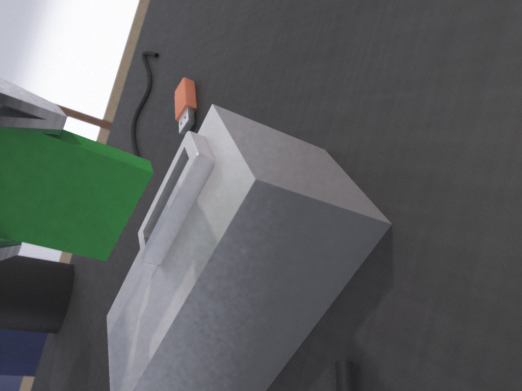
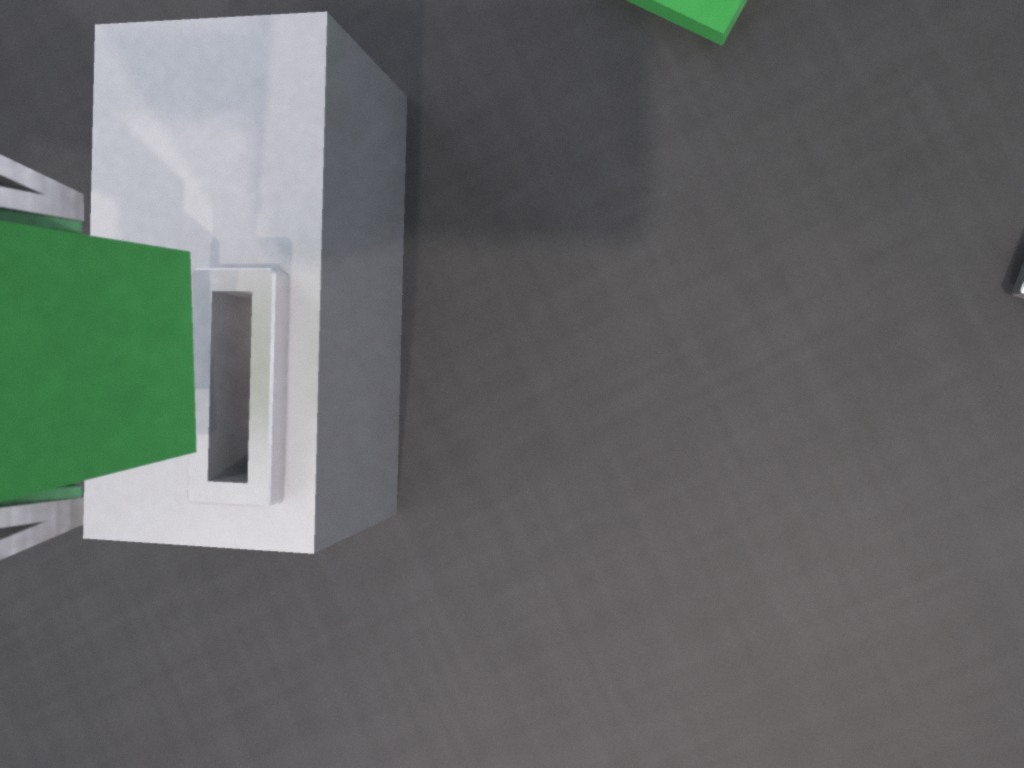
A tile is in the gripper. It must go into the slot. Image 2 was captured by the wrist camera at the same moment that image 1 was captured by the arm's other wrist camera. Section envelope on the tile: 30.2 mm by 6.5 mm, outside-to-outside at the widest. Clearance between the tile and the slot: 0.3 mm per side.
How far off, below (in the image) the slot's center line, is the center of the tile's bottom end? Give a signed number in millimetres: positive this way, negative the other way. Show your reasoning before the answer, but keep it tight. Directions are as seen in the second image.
Tip at (174, 352), slot at (229, 386)
Gap along the axis ≈ 9.0 mm
Pushed straight in, it lands at (206, 354)
Its miss has a component of 31.9 px up in the image
Scale that way ≈ 6.2 px/mm
Offset = 31.9 / 6.2 = 5.1 mm
Answer: -5.1
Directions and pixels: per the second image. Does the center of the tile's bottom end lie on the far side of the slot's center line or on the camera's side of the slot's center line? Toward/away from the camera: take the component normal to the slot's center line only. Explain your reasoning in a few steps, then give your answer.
The second image: tip at (174, 352), slot at (229, 386)
The first image: tip at (128, 212), slot at (164, 197)
Let g be the gap along the axis, d the offset away from the second image's camera, and s the offset downward in the second image
s ≈ -5.1 mm
In the second image it looks 7.9 mm out along the axis: 0.48 g + 0.88 d + 0.03 s = 7.9
In the first image it looks 8.2 mm out along the axis: 0.95 g - 0.28 d - 0.16 s = 8.2
Solving: g = 9.0 mm, d = 4.2 mm
Answer: Far side
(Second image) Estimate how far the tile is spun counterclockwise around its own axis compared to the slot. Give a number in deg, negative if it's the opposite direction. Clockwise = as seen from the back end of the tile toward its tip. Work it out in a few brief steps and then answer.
Across its tip, its midline runs from (171, 252) to (178, 451)
Matched to the slot, that would run from (173, 252) to (175, 451)
So it's rolled about 1° counterclockwise
Answer: 1
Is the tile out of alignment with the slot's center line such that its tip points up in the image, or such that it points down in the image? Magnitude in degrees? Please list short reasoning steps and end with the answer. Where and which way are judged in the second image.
Tip at (174, 352)
30 mm back along its center line: (31, 359)
If it were straight, that would be at (31, 344)
The difference has a component of 14.7 px down in the image
At about 8.49 px/mm, that's 14.7 / 8.49 = 1.7 mm
Its back end leans asin(1.7 / 30) = 3° that way, so its tip points up in the image
Answer: Up, 3°
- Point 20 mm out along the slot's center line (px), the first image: (93, 177)
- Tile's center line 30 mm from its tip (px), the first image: (7, 176)
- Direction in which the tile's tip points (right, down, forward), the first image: [0.80, 0.30, 0.52]
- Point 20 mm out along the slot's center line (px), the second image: (157, 387)
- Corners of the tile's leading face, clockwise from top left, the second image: (152, 252), (191, 251), (197, 452), (158, 451)
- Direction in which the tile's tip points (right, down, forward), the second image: [0.19, -0.06, 0.98]
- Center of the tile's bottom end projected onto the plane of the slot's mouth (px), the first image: (159, 219)
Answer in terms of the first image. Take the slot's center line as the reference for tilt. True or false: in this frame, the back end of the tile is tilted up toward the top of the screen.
True
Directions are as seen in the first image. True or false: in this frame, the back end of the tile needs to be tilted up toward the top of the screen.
False
